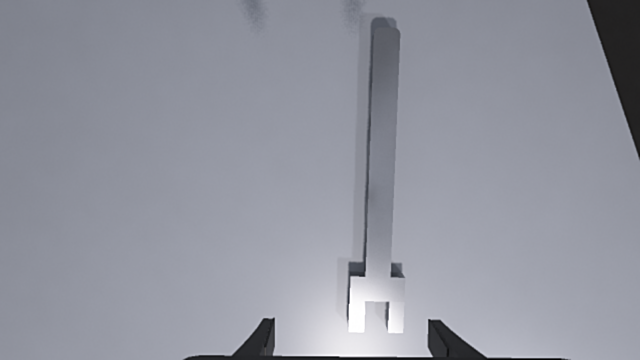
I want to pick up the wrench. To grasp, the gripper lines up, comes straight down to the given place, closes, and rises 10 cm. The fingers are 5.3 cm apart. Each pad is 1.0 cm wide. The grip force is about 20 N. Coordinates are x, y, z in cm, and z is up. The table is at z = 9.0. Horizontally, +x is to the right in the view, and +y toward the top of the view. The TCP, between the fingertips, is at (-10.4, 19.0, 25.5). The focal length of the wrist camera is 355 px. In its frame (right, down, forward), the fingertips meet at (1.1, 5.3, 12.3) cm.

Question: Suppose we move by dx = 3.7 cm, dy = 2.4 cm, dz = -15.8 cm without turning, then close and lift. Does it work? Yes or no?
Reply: Yes
